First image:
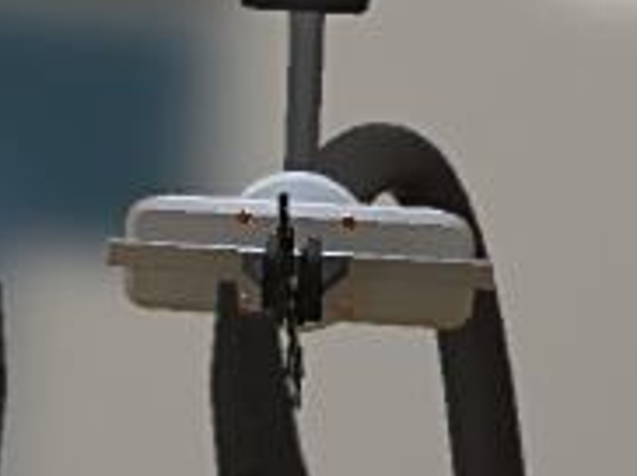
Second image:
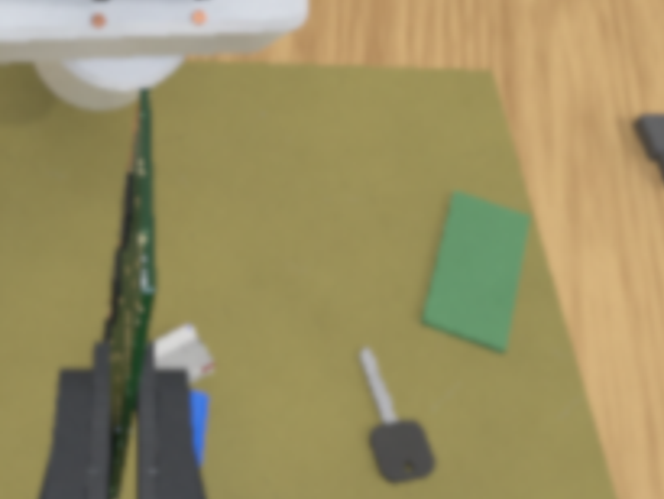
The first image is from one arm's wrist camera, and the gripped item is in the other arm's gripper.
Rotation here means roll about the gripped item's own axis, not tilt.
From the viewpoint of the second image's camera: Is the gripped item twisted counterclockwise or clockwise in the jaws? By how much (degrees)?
Clockwise, 6.2°

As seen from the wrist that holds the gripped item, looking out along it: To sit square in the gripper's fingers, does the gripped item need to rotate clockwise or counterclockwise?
Counterclockwise

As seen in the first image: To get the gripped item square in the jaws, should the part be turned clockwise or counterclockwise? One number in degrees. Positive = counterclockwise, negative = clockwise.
-6.2
